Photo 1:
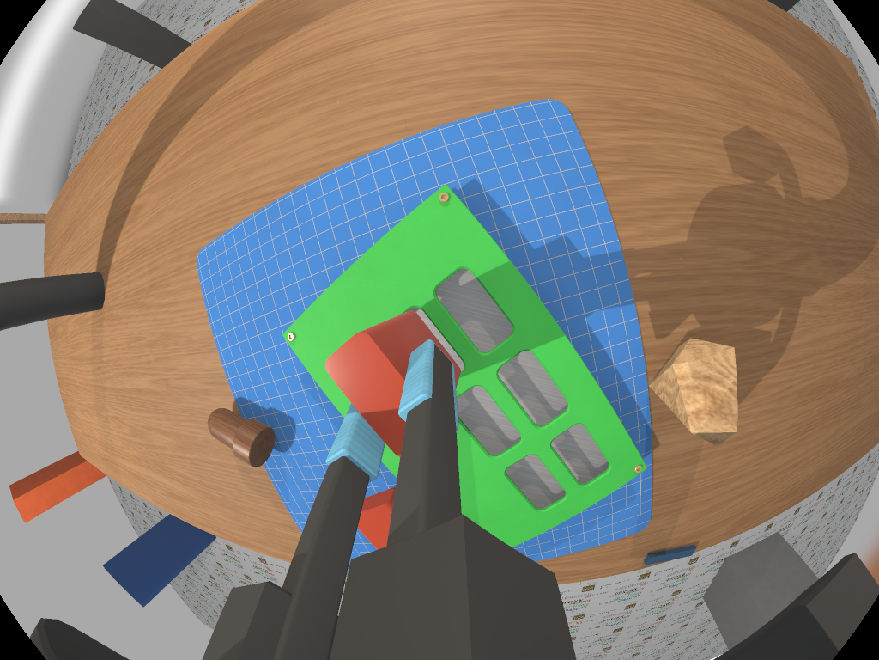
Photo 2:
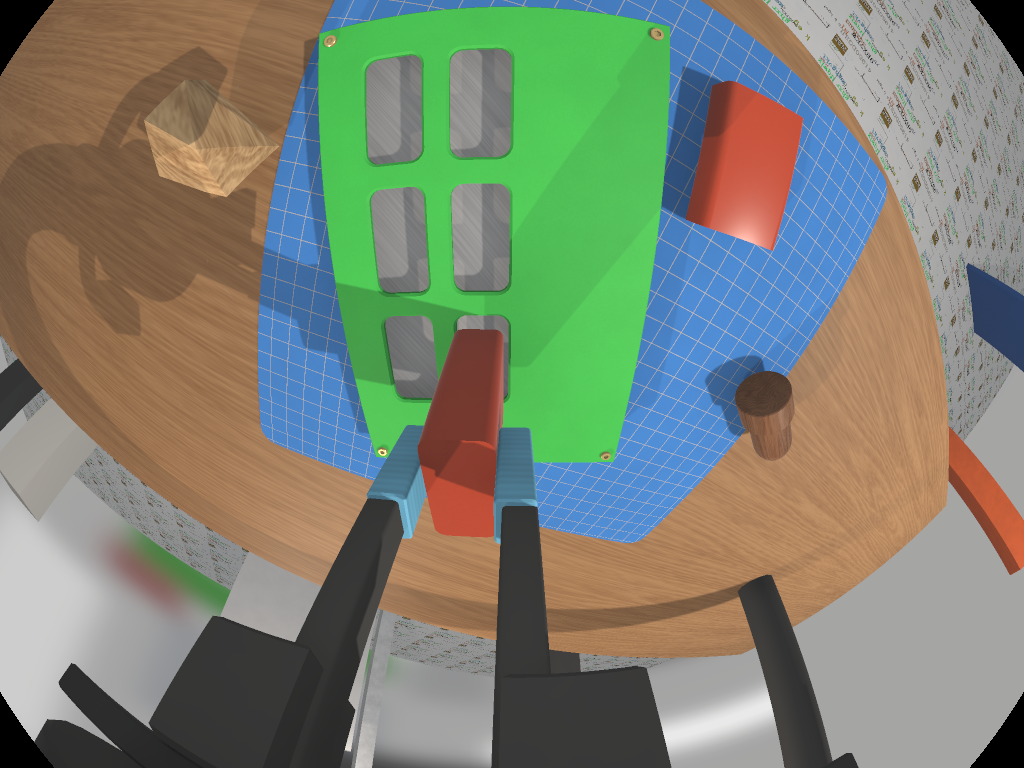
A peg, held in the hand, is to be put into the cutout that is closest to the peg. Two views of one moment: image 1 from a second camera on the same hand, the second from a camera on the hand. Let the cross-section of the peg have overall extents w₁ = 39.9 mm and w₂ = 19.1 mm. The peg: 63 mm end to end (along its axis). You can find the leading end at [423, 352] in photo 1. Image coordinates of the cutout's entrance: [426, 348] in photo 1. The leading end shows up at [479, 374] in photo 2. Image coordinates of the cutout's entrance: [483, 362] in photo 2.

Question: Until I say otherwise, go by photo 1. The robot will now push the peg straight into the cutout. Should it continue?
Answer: Yes. It's lined up and straight, so guide it straight in.
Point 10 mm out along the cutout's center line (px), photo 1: [422, 352]
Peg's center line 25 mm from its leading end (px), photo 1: [411, 365]
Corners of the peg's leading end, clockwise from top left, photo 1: [383, 331], [412, 307], [464, 372], [433, 394]
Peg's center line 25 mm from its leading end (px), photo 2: [473, 412]
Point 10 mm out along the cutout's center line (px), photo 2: [481, 374]
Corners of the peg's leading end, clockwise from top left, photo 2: [453, 329], [503, 329], [503, 414], [459, 413]
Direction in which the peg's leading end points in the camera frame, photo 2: [0.01, -0.54, 0.84]
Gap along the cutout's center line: 10.1 mm
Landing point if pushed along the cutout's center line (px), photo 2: [481, 362]
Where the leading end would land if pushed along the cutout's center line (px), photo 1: [427, 347]
